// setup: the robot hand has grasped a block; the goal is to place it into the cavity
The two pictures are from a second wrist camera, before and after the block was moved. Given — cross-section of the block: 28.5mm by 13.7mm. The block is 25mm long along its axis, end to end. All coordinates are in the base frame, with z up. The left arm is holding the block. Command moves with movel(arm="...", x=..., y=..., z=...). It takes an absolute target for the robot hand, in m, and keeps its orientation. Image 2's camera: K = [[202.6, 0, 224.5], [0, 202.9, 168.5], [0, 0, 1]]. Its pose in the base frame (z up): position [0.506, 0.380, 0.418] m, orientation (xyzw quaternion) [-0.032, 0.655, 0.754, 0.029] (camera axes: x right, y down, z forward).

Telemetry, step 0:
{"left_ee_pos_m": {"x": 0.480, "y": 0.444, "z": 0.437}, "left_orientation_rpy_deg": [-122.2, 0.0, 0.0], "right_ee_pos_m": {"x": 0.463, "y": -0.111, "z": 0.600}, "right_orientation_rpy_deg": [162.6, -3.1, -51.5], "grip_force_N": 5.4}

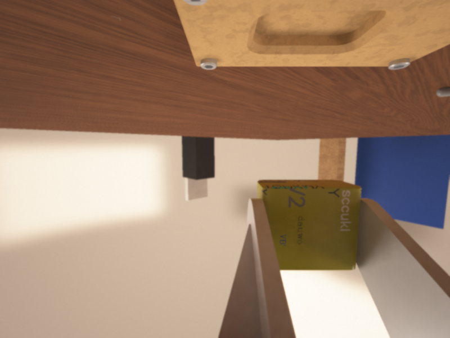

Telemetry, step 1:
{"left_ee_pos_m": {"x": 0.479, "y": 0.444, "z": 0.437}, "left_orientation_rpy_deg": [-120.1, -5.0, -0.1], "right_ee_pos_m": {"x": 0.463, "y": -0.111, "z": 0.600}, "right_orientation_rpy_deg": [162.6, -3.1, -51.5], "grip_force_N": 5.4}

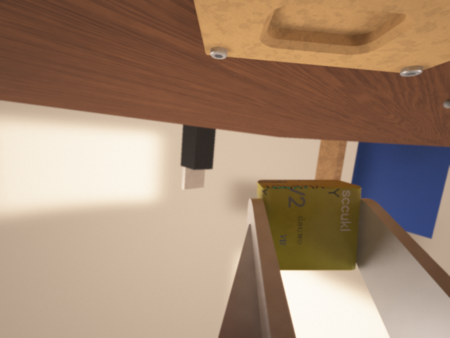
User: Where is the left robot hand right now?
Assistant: {"x": 0.479, "y": 0.444, "z": 0.437}
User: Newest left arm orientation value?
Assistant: [-120.1, -5.0, -0.1]
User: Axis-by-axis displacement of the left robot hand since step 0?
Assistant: {"x": -0.001, "y": 0.000, "z": 0.000}
